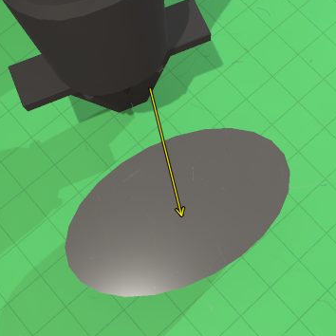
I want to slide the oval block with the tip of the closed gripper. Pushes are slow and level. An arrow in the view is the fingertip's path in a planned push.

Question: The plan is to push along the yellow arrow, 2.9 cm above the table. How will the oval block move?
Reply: It slides along with almost no turn.
